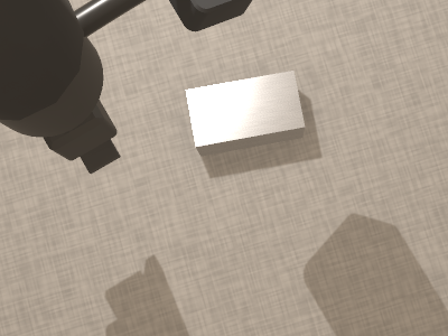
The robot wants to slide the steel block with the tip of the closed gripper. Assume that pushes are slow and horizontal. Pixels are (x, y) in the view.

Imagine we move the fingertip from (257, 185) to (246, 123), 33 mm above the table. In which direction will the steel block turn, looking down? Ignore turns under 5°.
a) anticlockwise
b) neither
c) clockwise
b
